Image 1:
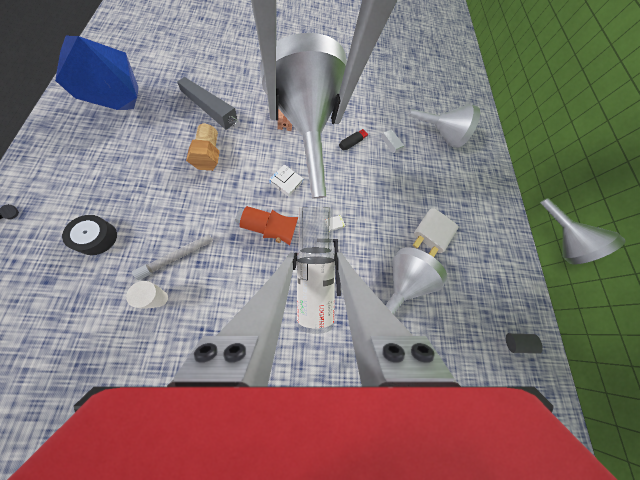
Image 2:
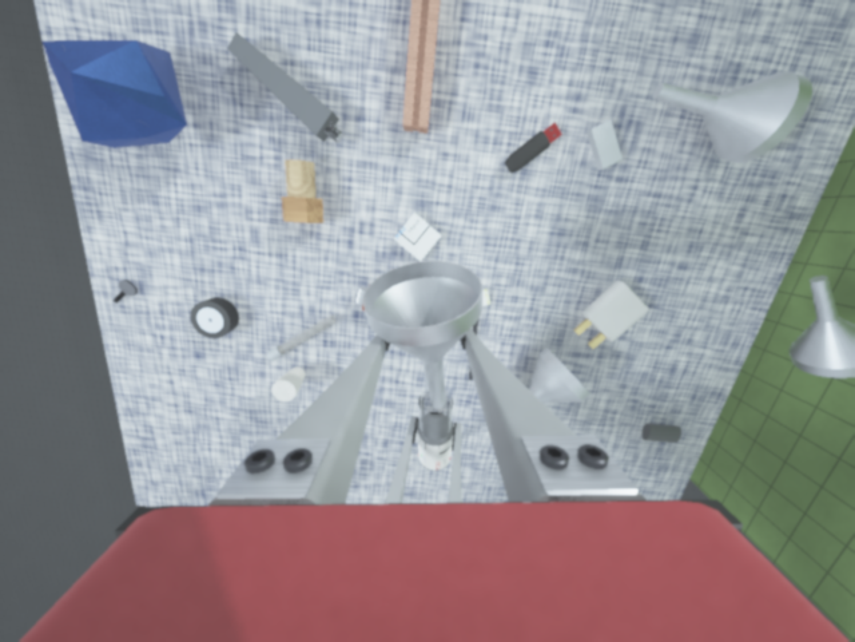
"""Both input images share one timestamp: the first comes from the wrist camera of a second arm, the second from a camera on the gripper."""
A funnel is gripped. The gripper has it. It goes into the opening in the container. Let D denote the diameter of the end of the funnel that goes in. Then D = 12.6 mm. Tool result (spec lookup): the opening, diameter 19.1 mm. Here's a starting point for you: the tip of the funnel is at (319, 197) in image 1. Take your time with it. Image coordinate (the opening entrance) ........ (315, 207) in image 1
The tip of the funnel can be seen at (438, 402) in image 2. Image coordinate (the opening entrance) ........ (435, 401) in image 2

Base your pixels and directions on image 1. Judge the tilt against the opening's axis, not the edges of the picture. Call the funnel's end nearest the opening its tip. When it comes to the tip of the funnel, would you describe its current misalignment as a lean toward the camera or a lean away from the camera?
Toward
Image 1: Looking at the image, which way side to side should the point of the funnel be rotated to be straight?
Left
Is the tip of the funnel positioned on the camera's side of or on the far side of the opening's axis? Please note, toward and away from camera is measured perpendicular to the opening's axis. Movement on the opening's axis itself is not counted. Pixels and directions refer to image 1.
Camera's side
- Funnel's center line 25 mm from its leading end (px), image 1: (314, 160)
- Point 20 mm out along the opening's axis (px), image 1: (315, 178)
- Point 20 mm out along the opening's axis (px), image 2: (436, 385)
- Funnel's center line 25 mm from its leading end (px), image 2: (434, 376)
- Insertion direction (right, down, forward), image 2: [0.02, 0.71, 0.71]
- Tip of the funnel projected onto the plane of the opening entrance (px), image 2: (438, 407)
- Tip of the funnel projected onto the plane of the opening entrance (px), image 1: (319, 207)
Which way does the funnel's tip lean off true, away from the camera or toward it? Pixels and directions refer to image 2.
Toward
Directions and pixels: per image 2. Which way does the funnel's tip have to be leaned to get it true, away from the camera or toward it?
Away
